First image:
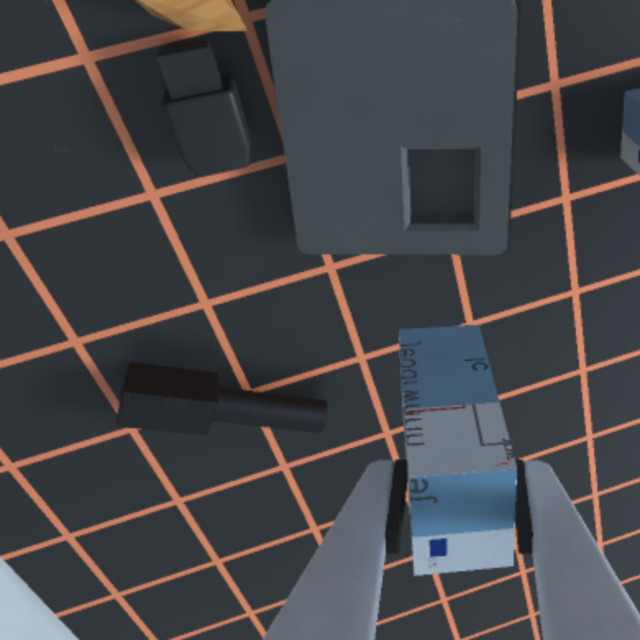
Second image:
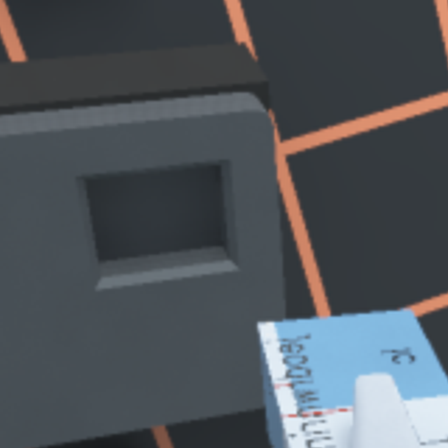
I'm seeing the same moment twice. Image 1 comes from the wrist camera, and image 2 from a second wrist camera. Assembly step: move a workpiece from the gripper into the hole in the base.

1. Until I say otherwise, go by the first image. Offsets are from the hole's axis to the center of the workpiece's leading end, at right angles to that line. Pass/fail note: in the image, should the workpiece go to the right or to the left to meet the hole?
To the left
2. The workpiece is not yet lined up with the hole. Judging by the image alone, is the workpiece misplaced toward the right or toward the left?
Toward the right
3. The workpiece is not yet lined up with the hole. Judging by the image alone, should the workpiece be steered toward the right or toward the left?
Toward the left
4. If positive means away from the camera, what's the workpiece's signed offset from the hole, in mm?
+16.9 mm
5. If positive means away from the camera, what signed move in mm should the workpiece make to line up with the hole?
-16.9 mm
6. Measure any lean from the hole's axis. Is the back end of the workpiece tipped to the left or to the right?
right
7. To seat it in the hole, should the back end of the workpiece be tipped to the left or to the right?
left
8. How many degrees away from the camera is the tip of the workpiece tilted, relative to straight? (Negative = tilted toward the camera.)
8°
